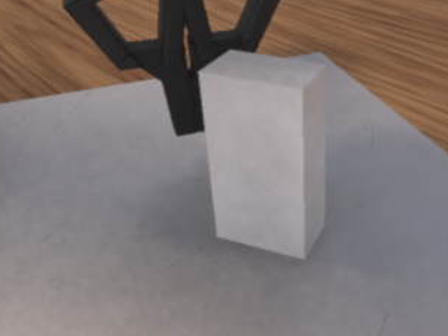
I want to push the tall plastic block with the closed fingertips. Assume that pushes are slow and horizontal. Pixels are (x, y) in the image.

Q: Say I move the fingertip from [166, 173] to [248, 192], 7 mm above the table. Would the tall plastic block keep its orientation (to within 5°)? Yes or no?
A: No
